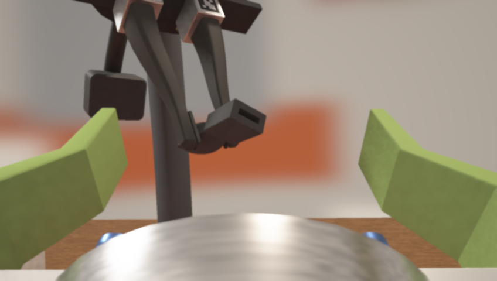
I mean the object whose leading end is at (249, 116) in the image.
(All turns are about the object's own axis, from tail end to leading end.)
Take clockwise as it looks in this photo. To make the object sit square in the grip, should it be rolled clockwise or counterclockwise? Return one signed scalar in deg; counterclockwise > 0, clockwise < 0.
25.5
